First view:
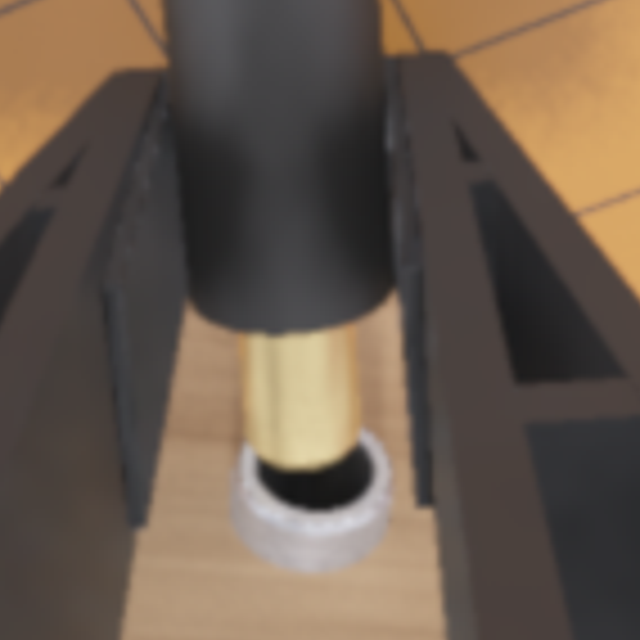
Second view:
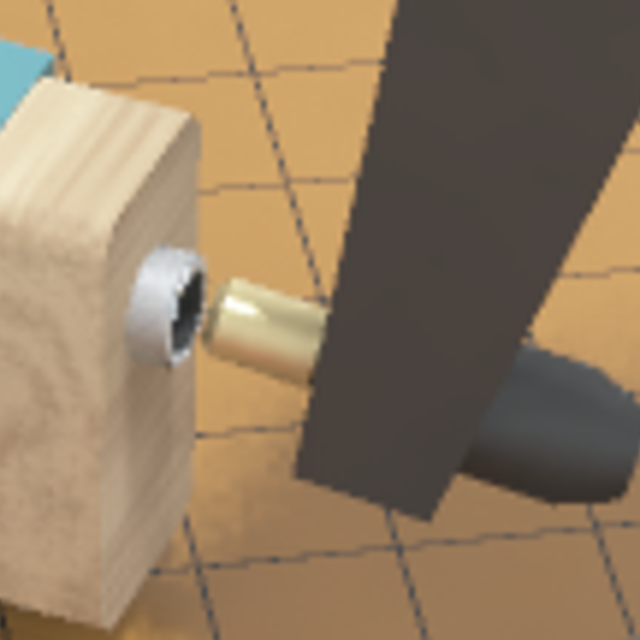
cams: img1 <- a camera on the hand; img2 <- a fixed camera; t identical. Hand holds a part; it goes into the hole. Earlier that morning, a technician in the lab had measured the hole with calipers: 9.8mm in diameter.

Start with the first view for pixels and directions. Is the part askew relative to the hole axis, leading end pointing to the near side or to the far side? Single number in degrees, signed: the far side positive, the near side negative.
-13

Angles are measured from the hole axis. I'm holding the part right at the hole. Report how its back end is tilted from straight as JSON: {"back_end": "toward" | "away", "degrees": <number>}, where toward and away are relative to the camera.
{"back_end": "away", "degrees": 13}

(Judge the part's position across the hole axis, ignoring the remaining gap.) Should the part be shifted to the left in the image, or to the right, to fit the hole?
It should be shifted to the right.

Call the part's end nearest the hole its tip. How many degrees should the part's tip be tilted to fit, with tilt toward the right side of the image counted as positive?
-10°
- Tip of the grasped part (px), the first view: (305, 447)
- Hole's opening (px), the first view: (315, 467)
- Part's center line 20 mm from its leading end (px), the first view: (287, 215)
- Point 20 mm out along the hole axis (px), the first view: (340, 271)
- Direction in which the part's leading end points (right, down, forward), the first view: [0.04, 0.95, 0.31]
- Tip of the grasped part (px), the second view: (208, 313)
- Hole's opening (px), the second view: (187, 312)
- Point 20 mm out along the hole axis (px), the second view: (359, 358)
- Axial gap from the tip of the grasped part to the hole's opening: 2.0 mm
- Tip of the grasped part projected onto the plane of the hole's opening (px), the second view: (191, 308)
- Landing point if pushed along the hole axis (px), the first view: (302, 465)
